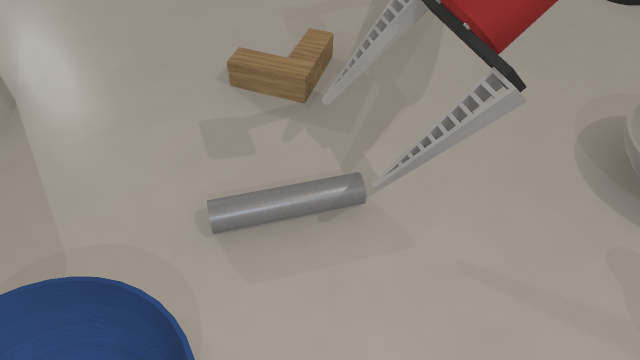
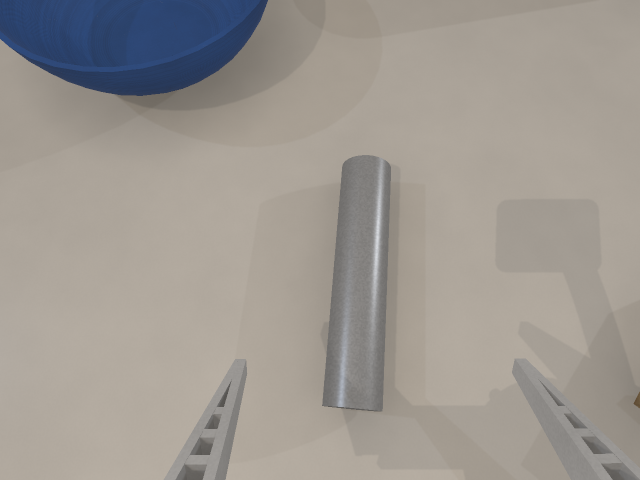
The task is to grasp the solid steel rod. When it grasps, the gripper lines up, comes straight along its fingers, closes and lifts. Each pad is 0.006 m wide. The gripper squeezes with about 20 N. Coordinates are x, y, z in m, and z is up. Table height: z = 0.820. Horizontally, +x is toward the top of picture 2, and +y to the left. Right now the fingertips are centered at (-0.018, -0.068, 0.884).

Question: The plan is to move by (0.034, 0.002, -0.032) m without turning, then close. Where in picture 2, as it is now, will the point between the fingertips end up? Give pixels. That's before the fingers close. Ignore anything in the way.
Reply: (361, 293)

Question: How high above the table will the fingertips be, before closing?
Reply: 0.032 m

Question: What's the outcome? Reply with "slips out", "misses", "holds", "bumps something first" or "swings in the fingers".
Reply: misses

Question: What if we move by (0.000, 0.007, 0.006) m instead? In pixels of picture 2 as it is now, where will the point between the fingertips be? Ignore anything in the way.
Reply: (361, 363)

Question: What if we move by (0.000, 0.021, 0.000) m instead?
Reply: (317, 365)

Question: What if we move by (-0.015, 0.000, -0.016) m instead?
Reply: (376, 413)
